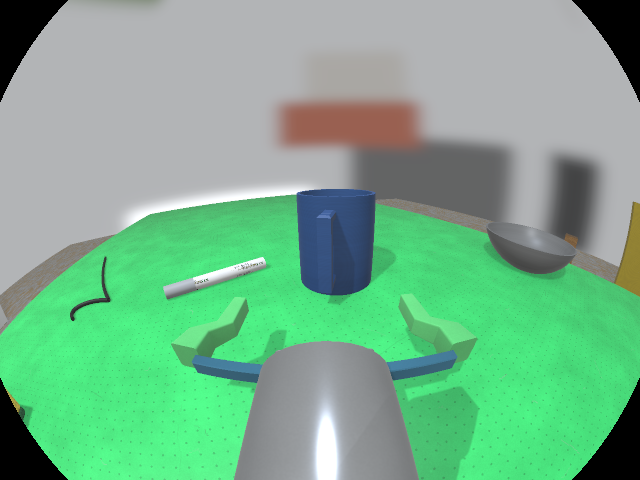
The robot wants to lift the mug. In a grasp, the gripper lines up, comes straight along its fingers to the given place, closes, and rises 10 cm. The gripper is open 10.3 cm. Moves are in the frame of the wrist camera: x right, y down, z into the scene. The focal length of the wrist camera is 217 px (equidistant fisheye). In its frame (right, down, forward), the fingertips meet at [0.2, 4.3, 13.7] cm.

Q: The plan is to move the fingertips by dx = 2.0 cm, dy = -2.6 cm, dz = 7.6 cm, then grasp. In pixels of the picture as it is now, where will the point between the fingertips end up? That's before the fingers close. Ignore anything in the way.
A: [342, 257]

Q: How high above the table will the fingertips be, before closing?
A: 4.5 cm

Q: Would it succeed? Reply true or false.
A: true

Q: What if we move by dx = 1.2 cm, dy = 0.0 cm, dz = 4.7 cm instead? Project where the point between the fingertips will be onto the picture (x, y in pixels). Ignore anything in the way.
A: [336, 289]

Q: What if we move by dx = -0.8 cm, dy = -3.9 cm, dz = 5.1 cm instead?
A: [314, 243]

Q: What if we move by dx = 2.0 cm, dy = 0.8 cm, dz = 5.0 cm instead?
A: [345, 297]

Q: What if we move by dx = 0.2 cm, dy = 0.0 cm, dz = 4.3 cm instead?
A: [325, 290]
